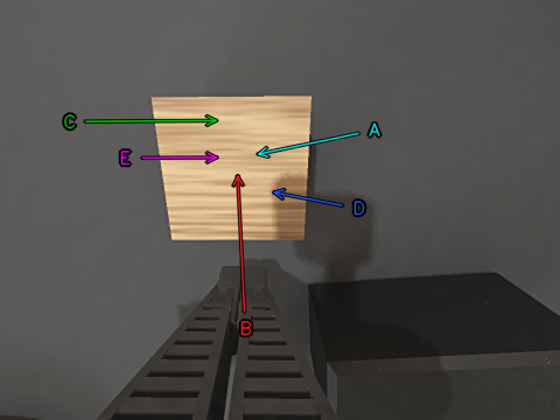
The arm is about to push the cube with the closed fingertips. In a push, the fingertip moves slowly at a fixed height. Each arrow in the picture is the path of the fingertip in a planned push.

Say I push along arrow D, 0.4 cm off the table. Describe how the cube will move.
It slides, and turns clockwise by about 25° (seen from above).
